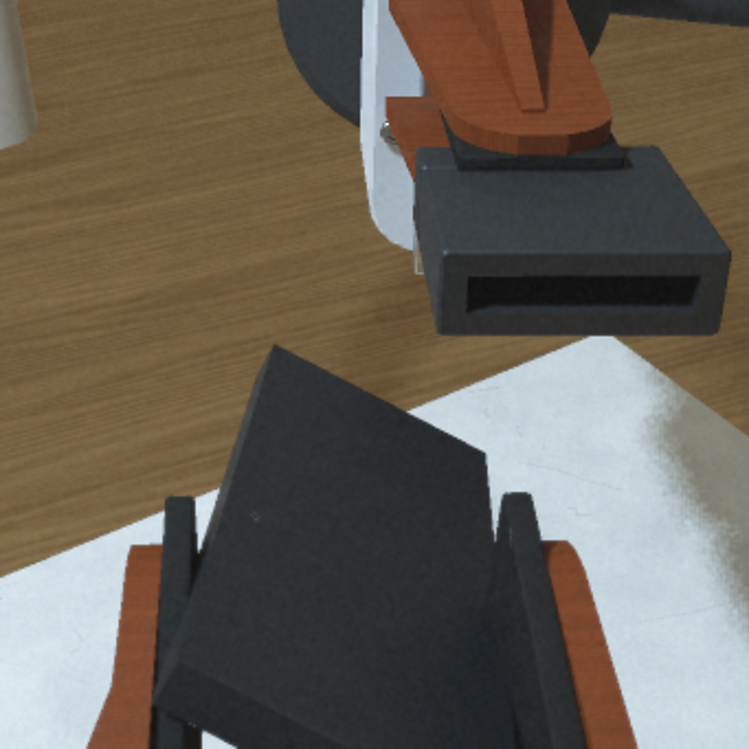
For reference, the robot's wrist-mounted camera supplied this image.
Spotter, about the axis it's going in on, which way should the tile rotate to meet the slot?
Counterclockwise
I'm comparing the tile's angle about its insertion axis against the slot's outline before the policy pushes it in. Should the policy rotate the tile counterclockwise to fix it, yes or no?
Yes.
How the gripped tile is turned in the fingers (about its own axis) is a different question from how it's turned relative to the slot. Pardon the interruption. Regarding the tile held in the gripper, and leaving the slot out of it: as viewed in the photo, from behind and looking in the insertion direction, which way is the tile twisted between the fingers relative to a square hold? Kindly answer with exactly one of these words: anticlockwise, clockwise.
clockwise
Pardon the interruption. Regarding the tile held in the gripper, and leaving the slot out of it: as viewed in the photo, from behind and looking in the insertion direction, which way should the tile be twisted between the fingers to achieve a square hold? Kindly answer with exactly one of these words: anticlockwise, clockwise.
anticlockwise
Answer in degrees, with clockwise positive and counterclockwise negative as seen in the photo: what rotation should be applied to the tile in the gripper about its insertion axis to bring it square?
-27.3°
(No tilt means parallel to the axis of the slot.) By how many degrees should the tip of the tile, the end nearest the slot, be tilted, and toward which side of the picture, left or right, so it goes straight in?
3.0° to the left
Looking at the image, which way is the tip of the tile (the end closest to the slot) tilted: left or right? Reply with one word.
right
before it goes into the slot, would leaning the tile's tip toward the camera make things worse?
no
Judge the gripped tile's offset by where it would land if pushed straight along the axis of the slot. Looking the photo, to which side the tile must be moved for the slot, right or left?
Right
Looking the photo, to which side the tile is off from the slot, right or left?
Left
